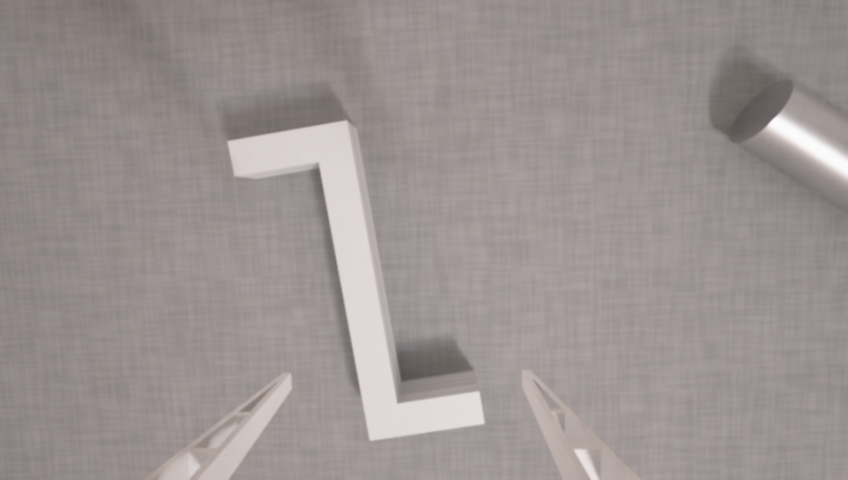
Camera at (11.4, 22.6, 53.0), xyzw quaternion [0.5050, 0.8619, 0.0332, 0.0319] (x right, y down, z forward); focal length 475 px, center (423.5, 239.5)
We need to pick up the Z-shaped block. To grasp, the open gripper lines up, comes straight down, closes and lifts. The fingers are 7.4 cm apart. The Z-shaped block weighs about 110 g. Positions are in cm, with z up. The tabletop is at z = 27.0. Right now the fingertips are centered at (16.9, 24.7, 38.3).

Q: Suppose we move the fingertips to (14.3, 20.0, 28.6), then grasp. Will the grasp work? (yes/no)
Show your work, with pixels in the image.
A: Open fingertips: (290, 223) and (432, 220)
Their height above the table: 1.6 cm
Way in: clear.
The fingers overlap it by 1.4 cm from their tips.
Width at the pads: 1.7 cm
Once gripped, the pads press on it about 5° from head-on.
Weight: about 110 g
Center of mass: (363, 280), 3.1 cm horizontally from the middle of where it's gripped
The pads can hold that.
Answer: yes

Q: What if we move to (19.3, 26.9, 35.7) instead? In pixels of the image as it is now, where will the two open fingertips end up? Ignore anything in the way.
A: (332, 435) and (526, 433)

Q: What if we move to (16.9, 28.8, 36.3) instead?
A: (406, 413) and (609, 411)

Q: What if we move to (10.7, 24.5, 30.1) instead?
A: (397, 205) and (551, 202)
